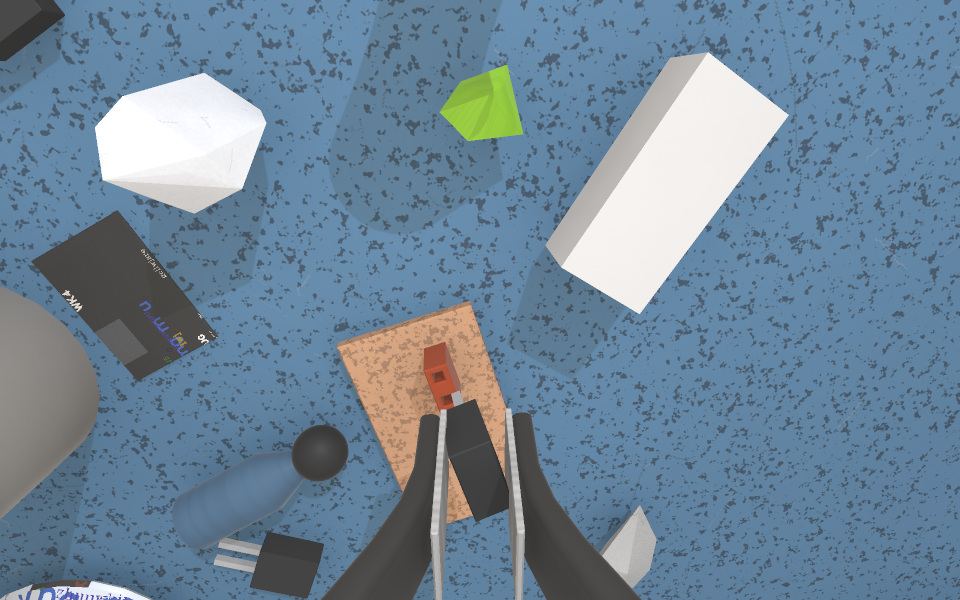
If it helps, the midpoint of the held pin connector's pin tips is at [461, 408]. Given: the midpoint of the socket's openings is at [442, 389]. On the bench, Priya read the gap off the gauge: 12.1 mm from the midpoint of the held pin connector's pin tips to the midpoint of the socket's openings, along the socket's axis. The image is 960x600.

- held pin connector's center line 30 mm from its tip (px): [479, 470]
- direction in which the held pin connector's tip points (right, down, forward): [-0.16, -0.26, 0.95]
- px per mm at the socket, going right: 3.5
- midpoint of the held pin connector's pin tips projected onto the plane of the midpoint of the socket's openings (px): [459, 386]

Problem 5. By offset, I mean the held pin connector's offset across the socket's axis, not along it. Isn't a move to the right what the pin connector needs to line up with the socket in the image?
No

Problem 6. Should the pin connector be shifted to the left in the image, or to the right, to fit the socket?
It should be shifted to the left.

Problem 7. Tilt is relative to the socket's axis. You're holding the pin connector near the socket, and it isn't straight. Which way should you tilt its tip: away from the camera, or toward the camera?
toward

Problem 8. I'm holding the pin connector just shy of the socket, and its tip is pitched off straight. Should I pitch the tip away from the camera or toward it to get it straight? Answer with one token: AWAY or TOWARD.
TOWARD

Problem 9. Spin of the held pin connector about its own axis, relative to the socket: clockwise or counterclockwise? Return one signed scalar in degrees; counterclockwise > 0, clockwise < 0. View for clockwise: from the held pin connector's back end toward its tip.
1

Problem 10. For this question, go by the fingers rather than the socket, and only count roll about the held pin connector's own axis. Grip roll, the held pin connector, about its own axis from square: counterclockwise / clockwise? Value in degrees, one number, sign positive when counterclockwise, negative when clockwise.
18

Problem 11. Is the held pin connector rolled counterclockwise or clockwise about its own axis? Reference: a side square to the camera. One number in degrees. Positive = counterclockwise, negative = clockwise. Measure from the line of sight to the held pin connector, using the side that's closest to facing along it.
5

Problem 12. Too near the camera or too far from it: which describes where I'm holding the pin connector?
Too near the camera.

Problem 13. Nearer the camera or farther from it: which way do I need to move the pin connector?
Farther from it.
